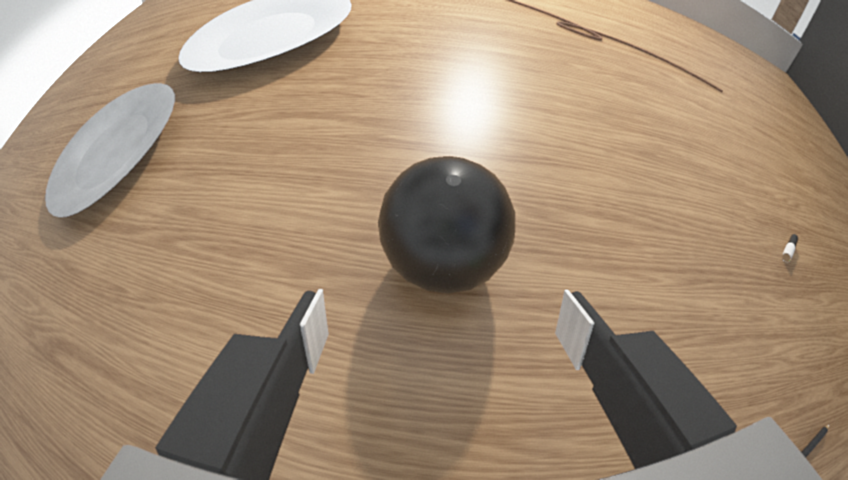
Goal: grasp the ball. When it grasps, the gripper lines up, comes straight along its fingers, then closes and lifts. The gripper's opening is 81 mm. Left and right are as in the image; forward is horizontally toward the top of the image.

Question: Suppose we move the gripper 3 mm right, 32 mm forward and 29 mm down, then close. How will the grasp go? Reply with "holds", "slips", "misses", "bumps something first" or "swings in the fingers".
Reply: slips

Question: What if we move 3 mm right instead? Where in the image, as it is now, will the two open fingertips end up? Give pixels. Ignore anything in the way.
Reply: [333, 312] and [566, 311]

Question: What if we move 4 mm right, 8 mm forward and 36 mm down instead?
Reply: [355, 322] and [536, 321]

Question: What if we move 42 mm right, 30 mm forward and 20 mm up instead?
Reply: [452, 206] and [657, 214]

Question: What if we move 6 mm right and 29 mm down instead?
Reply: [356, 335] and [546, 333]

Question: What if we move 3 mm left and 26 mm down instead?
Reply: [334, 332] and [530, 332]

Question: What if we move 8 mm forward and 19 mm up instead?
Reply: [314, 268] and [577, 269]

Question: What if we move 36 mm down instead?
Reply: [345, 338] and [529, 338]

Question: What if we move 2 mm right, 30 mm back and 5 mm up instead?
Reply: [319, 400] and [580, 394]
